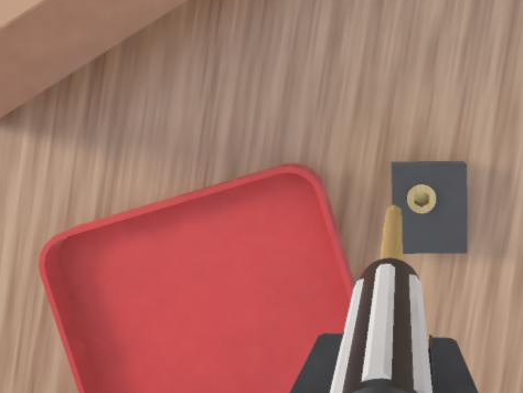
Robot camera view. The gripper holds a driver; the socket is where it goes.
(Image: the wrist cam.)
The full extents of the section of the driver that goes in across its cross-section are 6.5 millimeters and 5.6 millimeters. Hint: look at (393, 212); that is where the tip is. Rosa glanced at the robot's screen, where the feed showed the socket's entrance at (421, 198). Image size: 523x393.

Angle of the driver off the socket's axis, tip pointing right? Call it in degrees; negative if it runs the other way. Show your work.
Tip at (393, 212)
50 mm back along its center line: (391, 251)
If it were straight, that would be at (393, 250)
The difference has a component of 1.8 px left
At about 3.34 px/mm, that's 1.8 / 3.34 = 0.5 mm
Its rear end leans asin(0.5 / 50) = 1° that way, so its tip points right
So: +1
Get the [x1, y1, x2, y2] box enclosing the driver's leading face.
[386, 204, 401, 220]
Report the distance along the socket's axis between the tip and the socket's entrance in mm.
Unclear from nearly end-on: probably 7 to 32 mm. A look from the side would help.
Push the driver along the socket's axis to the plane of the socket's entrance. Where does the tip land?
(393, 199)
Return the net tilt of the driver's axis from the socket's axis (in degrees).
1 deg
